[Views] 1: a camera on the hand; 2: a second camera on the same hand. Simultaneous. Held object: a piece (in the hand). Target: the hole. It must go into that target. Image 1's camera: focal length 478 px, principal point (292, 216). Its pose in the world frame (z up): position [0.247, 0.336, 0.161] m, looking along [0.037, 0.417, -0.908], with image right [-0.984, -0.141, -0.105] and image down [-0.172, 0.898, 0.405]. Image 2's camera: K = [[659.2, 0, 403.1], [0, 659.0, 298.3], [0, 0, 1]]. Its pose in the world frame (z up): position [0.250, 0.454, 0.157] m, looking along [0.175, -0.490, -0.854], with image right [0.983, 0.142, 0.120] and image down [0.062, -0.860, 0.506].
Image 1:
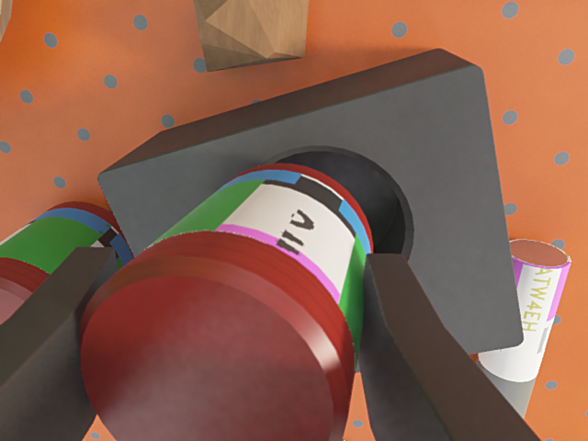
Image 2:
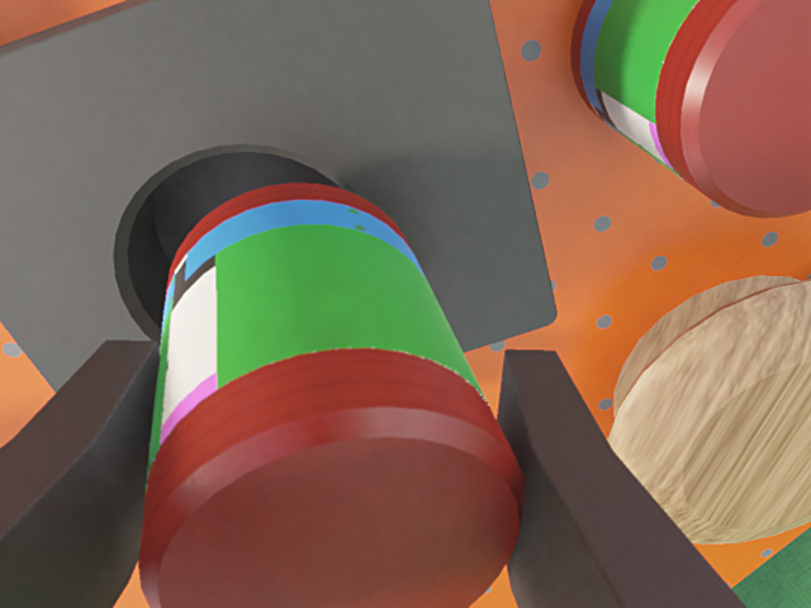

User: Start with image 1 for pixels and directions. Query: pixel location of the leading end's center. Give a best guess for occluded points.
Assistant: (287, 244)
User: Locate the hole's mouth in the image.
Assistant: (319, 235)
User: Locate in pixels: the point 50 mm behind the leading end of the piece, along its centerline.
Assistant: (218, 363)
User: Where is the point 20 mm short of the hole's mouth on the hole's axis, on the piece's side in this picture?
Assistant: (314, 273)
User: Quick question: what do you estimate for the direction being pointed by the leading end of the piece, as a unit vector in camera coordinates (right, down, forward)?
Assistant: [0.22, -0.34, 0.91]
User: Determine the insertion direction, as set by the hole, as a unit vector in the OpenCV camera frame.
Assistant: [0.10, -0.41, 0.91]
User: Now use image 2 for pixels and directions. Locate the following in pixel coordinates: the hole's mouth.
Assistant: (255, 274)
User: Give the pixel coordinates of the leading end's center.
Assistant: (296, 291)
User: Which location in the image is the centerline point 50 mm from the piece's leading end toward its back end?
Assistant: (338, 513)
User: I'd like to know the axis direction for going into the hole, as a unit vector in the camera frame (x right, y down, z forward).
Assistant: [-0.12, -0.51, 0.85]
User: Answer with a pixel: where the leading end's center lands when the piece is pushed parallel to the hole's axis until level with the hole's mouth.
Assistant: (297, 274)
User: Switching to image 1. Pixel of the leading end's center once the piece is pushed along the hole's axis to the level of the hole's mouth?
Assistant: (290, 233)
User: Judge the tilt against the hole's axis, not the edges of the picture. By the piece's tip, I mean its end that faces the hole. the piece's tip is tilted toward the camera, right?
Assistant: no
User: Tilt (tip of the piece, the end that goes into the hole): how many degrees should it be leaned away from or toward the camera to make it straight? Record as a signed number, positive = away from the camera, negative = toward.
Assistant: -2°
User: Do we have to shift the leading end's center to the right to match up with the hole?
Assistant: Yes
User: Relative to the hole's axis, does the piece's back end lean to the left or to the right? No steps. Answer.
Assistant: Left
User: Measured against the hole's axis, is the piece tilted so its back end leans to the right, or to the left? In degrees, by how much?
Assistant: Left, 7°
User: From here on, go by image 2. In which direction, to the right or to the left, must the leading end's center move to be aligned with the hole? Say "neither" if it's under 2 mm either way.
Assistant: Left
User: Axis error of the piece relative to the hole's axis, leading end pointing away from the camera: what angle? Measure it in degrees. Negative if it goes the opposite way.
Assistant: -2
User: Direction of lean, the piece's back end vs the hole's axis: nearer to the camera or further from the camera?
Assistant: Further
